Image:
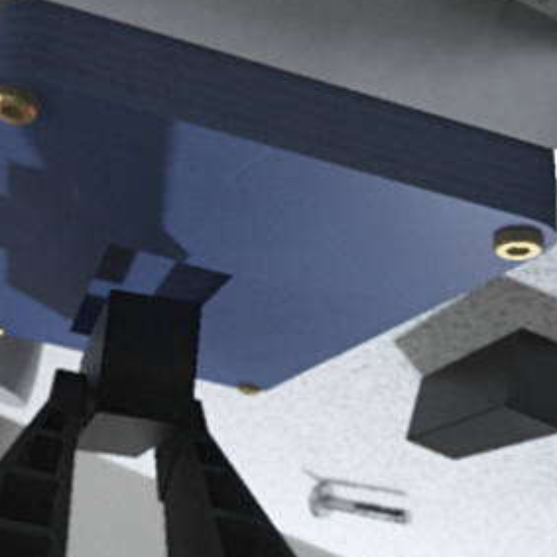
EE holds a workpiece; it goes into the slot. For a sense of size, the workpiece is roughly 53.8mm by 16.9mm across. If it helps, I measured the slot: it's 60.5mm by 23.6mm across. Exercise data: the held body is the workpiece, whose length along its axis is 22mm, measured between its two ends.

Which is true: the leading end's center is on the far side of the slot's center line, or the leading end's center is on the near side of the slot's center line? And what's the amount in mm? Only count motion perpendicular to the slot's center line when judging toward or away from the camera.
2 mm to the near side
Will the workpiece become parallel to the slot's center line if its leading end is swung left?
No
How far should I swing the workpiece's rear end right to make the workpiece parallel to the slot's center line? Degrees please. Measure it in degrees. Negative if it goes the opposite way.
-4
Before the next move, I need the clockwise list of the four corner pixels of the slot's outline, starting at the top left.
[109, 243], [233, 275], [157, 352], [68, 331]
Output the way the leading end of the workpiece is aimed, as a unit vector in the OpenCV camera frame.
[0.11, -0.94, 0.32]
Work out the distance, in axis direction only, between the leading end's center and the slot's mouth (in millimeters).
7
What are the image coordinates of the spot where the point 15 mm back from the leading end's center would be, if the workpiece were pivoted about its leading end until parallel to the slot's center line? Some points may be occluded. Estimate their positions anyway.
[118, 402]
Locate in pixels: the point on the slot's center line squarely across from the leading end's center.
[131, 337]
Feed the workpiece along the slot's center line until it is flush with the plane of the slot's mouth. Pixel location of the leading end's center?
[138, 304]
